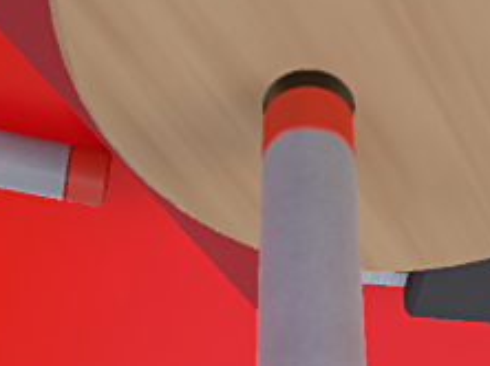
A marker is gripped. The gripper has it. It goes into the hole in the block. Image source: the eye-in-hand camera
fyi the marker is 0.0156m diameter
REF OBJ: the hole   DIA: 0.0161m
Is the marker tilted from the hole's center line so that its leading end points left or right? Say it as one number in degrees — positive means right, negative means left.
0

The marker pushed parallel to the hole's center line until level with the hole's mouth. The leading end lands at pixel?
[308, 108]

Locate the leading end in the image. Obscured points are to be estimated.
[308, 121]

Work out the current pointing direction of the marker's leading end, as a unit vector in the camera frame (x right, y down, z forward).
[-0.02, -0.83, 0.56]

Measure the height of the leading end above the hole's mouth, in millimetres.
3

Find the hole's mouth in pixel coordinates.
[308, 108]

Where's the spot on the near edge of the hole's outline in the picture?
[308, 69]

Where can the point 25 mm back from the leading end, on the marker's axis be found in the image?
[309, 225]

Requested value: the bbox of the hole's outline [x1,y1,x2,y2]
[262, 69, 354, 144]

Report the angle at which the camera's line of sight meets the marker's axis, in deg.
39
